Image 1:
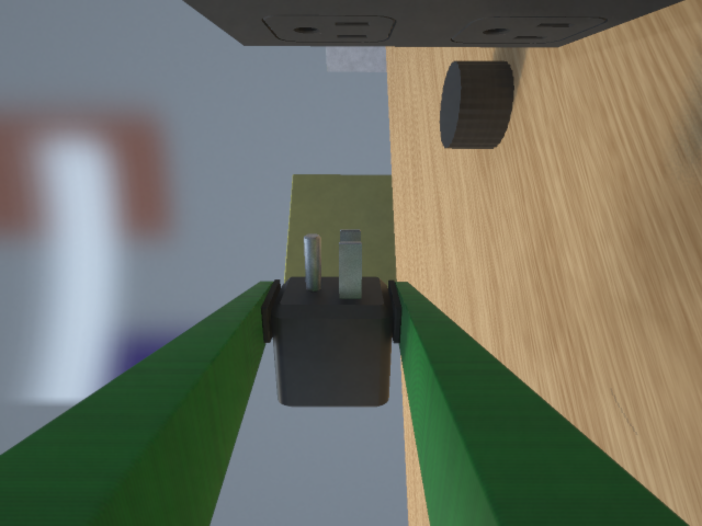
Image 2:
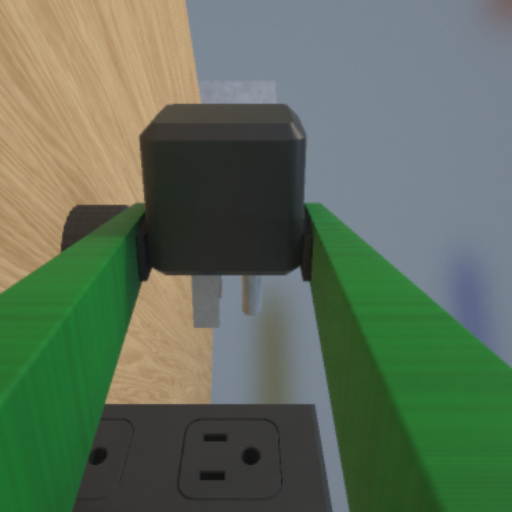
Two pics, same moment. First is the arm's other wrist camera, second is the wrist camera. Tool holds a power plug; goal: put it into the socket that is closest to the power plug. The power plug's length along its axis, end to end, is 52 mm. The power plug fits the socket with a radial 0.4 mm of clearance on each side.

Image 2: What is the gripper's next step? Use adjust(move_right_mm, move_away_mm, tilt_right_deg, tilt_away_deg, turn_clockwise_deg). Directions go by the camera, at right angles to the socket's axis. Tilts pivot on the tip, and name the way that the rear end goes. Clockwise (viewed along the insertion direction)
adjust(-0.2, 0.3, 0, 0, 0)
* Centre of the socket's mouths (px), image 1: (331, 30)
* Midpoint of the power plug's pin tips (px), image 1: (332, 235)
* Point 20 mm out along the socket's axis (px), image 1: (332, 119)
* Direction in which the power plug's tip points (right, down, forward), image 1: [0.00, -0.94, -0.35]
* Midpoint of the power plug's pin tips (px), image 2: (228, 311)
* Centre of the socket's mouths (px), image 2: (230, 455)
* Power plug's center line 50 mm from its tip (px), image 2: (225, 122)
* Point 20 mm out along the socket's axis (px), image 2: (229, 403)
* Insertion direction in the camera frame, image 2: [0.00, 0.94, 0.35]
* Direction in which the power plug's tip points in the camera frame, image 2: [0.00, 0.94, 0.34]
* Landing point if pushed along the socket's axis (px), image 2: (231, 456)
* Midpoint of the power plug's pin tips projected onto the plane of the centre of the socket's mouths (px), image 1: (330, 30)

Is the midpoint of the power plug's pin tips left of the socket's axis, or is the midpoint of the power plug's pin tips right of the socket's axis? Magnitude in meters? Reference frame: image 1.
Left, 0.0002 m

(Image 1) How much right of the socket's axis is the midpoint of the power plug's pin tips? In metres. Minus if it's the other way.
-0.0002

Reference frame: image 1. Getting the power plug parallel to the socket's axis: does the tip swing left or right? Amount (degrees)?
0°

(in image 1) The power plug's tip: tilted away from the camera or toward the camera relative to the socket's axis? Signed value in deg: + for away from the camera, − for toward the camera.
0
